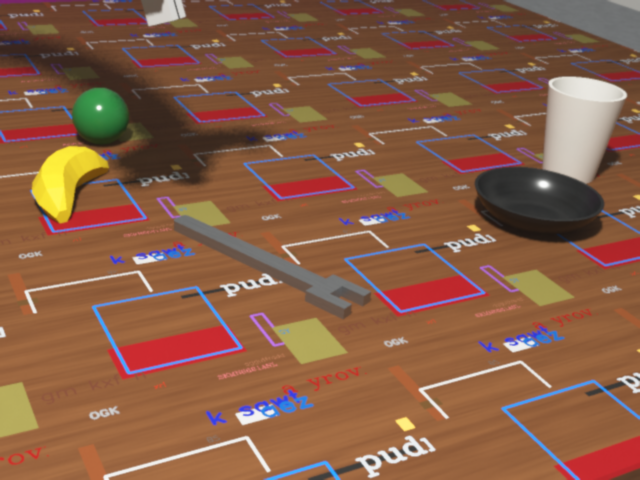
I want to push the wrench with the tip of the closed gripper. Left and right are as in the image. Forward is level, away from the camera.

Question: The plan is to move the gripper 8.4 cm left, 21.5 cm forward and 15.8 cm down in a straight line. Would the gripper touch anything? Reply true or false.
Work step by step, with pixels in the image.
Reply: Path of the gripper's tip: [167, 21] to [116, 119]
Height above the table: 17.3 cm to 1.5 cm
After 22.3 cm, a finger hits the ball at [119, 103].
Answer: true
